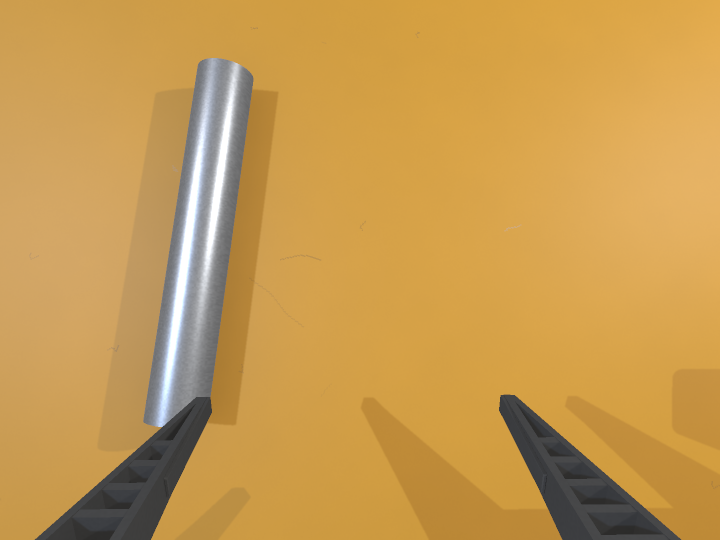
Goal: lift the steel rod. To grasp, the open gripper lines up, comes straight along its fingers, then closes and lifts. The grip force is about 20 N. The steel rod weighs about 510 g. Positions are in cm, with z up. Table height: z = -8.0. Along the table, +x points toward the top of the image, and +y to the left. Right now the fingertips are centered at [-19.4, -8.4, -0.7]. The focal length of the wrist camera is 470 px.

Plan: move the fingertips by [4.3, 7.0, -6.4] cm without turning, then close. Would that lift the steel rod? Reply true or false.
true
